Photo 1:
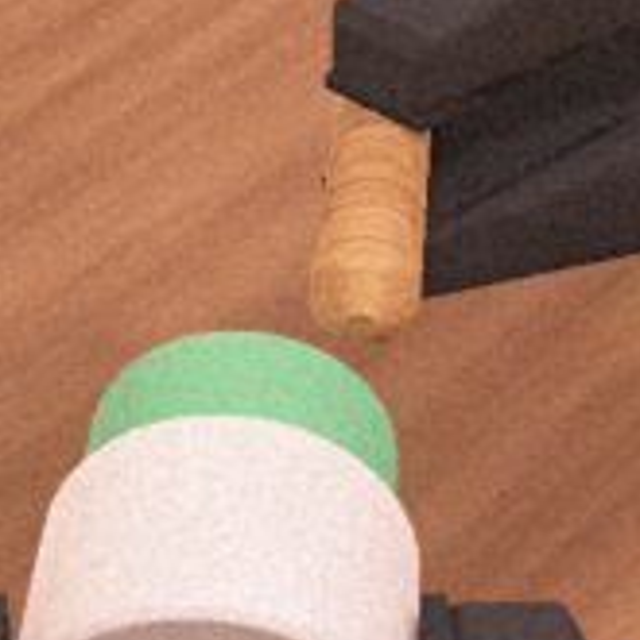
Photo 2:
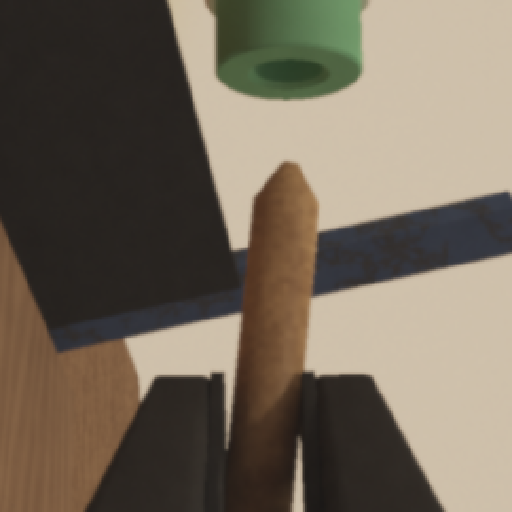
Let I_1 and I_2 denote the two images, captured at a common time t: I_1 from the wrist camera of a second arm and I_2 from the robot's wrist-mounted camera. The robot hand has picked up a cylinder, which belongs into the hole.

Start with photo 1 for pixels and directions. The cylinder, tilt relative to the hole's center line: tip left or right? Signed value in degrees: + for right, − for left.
-2
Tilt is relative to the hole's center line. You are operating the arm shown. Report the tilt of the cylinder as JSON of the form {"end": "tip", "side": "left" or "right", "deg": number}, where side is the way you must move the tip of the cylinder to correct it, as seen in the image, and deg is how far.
{"end": "tip", "side": "right", "deg": 2}
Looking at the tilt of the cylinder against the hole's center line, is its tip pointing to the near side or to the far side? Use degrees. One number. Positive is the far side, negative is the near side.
-6
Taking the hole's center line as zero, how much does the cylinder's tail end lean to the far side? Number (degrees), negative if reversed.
6
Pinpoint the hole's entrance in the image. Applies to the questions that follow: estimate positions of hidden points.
(243, 451)
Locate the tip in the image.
(360, 328)
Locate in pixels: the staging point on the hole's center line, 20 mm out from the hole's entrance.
(264, 281)
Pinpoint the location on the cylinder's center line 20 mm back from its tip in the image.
(373, 206)
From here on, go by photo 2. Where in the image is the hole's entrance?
(289, 75)
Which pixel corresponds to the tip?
(289, 164)
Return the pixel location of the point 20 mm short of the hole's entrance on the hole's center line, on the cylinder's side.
(291, 217)
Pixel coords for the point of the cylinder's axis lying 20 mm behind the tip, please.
(274, 320)
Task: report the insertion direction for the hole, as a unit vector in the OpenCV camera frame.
[-0.01, -0.97, 0.23]
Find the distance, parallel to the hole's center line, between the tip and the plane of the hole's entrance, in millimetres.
15.0 mm
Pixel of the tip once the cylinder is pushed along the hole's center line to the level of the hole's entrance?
(288, 54)
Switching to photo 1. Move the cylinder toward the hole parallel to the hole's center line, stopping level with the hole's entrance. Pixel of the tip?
(352, 460)
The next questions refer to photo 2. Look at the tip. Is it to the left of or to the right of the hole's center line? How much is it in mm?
Left, 0.1 mm
